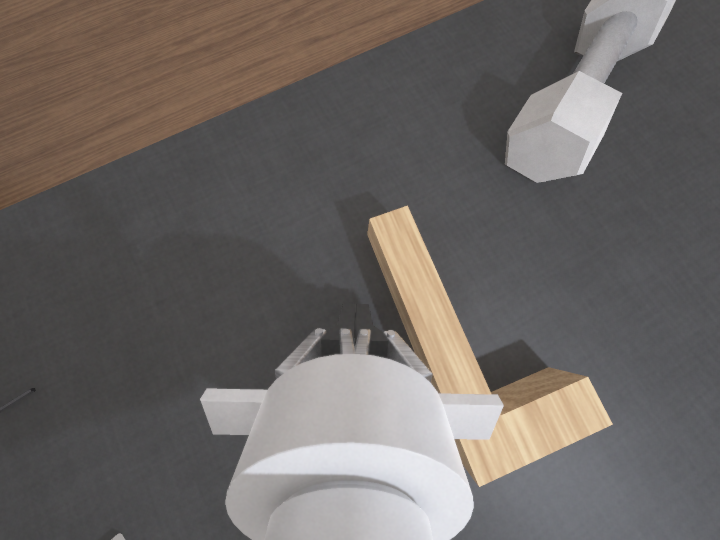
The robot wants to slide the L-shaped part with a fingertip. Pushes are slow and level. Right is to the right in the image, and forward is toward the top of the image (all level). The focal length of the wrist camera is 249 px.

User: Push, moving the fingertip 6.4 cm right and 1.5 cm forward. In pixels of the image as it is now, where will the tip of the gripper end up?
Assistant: (444, 294)

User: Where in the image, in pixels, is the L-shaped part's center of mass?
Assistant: (458, 350)

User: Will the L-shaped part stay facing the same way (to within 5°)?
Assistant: No.
